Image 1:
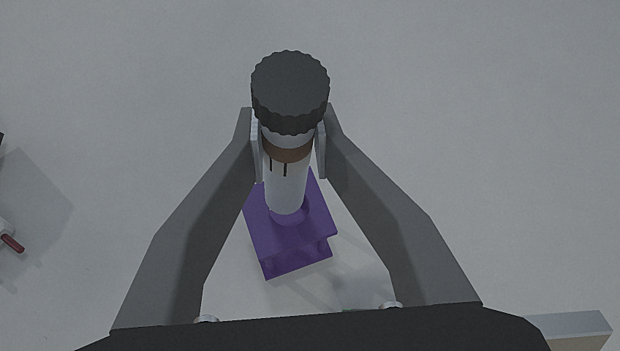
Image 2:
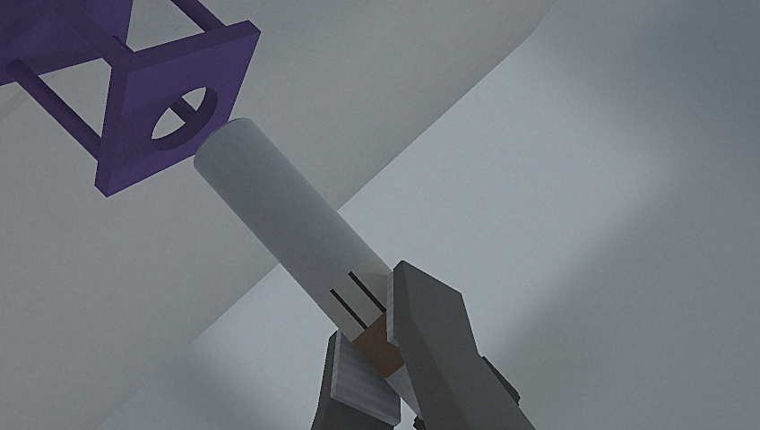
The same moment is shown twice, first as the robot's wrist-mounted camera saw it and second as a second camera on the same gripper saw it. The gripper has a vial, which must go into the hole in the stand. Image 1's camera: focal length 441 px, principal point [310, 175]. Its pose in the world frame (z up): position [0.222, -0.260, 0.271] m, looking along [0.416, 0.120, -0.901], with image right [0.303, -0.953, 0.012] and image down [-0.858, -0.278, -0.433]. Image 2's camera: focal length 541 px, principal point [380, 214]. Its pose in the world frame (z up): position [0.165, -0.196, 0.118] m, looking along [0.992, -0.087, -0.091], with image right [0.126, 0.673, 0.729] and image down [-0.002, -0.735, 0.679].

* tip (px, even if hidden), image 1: [284, 197]
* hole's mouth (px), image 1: [289, 206]
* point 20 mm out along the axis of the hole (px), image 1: [288, 191]
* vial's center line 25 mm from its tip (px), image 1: [285, 177]
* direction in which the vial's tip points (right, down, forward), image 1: [-0.07, 0.40, 0.91]
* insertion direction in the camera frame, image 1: [-0.01, 0.43, 0.90]
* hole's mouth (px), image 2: [186, 119]
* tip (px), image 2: [221, 142]
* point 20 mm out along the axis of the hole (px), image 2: [238, 169]
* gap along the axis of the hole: 12 mm
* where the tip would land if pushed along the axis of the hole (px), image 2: [191, 113]
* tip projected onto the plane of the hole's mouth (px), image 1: [285, 205]

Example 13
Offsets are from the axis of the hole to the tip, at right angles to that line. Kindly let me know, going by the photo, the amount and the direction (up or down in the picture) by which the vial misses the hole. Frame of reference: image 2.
Up, 2 mm

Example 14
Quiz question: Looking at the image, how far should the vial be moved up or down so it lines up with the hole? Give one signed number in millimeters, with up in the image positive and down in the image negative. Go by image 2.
-2 mm

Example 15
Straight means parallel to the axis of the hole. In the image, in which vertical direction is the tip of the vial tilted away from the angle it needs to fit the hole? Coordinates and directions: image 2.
Up

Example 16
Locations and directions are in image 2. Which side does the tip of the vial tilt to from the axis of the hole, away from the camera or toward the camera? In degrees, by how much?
0.0 degrees

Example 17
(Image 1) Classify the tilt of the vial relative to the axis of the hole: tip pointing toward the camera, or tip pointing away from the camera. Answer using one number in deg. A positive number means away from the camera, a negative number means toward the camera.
2.3
